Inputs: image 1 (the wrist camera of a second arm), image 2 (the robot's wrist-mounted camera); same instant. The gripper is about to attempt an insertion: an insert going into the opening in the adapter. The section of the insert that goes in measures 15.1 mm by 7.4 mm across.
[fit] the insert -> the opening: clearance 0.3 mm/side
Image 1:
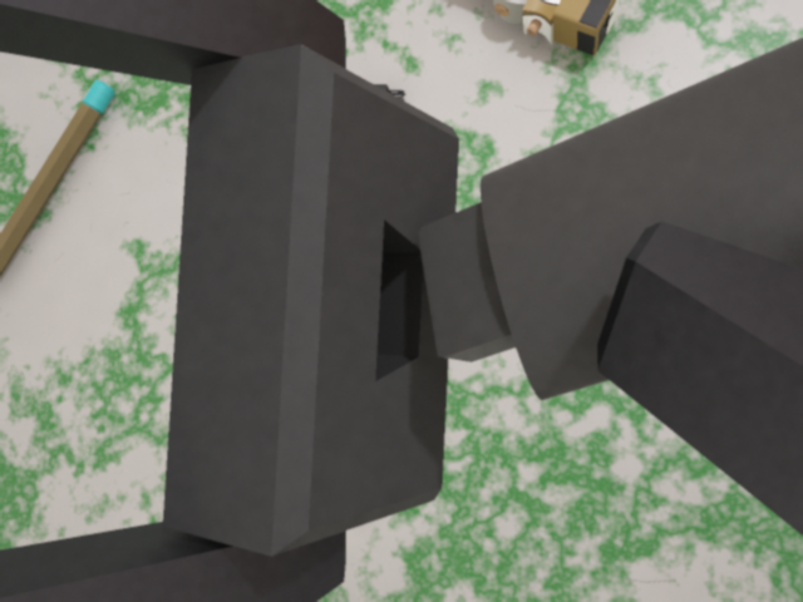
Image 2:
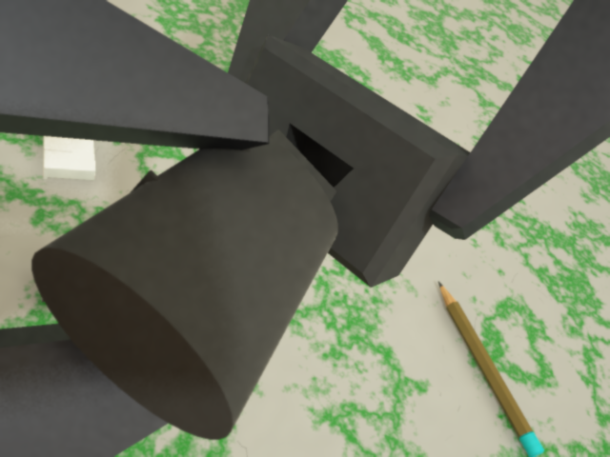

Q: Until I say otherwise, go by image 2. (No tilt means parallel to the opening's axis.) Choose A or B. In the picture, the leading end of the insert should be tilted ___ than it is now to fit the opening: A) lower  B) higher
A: A
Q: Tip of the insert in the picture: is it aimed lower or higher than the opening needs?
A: higher
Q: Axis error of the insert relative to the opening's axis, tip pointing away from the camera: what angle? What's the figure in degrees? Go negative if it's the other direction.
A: +14
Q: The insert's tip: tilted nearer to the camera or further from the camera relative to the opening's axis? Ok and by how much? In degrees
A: Further, 14 degrees
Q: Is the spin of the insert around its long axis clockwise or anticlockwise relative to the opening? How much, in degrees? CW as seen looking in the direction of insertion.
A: Clockwise, 20 degrees
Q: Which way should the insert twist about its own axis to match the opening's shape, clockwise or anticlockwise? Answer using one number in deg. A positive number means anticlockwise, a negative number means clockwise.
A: +20
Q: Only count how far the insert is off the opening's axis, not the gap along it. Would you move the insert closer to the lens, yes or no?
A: Yes
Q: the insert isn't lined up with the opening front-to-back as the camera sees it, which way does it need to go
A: forward, toward the camera
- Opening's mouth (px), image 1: [401, 302]
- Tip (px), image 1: [442, 305]
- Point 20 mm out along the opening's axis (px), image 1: [593, 308]
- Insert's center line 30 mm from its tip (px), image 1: [748, 192]
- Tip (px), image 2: [294, 172]
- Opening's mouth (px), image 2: [310, 163]
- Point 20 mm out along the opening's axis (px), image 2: [245, 161]
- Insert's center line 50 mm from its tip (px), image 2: [154, 324]
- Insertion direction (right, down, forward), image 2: [0.51, -0.09, 0.85]
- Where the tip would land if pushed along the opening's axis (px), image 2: [305, 172]
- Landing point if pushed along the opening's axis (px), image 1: [411, 304]
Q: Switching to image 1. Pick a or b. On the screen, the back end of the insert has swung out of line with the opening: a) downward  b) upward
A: b
